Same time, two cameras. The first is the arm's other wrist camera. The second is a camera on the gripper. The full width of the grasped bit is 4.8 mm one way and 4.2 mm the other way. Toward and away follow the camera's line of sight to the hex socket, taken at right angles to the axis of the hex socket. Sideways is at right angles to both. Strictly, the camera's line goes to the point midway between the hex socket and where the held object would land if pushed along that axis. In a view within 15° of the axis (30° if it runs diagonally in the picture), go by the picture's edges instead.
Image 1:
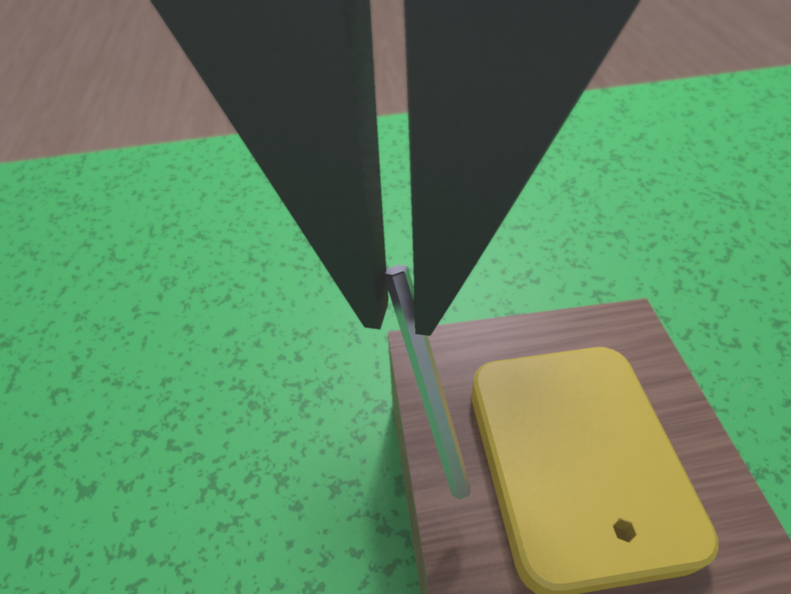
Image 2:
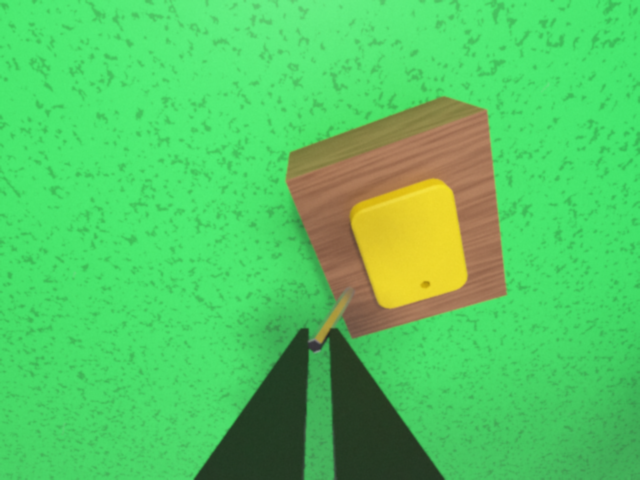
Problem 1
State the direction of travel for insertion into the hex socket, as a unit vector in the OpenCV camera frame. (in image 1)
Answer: [0.03, 0.64, 0.77]
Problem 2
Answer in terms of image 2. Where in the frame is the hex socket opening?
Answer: [425, 285]
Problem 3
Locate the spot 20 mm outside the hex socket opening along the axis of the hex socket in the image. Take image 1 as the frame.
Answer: [657, 500]
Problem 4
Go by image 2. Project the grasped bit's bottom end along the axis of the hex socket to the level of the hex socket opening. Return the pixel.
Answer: [349, 286]
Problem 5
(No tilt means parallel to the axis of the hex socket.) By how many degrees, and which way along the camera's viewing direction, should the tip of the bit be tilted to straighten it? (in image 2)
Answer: 25° toward the camera
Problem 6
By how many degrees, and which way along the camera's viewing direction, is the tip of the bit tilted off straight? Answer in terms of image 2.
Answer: 25° away from the camera
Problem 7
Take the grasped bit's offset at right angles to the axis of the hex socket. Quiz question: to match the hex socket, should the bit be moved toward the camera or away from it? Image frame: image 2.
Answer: Away from it
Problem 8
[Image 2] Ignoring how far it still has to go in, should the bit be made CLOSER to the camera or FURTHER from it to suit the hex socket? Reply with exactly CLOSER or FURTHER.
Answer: FURTHER
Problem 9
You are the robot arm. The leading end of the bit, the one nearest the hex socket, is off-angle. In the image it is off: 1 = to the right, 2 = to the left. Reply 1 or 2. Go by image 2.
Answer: 1
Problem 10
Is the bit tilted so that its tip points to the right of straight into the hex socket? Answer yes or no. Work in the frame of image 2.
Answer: yes
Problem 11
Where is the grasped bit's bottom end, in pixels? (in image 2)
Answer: [350, 291]
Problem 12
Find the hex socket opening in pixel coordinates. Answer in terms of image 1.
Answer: [624, 530]
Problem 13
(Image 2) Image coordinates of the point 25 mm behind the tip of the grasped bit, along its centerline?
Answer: [338, 309]
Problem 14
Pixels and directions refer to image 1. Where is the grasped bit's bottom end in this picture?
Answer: [461, 492]
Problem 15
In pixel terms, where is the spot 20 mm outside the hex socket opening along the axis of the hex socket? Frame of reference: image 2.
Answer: [440, 313]
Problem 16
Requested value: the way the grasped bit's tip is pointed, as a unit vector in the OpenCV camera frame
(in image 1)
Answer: [0.26, 0.87, 0.43]
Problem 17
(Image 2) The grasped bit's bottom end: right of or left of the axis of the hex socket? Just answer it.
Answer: Left
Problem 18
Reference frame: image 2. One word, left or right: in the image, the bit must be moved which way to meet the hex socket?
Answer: right
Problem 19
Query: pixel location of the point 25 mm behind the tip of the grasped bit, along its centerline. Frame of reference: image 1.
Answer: [436, 408]
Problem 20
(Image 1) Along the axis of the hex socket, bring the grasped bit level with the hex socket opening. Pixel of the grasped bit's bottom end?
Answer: [460, 497]
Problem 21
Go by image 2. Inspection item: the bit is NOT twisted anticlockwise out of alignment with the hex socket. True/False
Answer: True
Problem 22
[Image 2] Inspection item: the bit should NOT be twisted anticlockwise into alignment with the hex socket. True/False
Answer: False
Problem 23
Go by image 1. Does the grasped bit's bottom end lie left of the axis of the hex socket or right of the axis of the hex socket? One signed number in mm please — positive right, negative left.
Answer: -33.0
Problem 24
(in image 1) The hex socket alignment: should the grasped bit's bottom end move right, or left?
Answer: Right
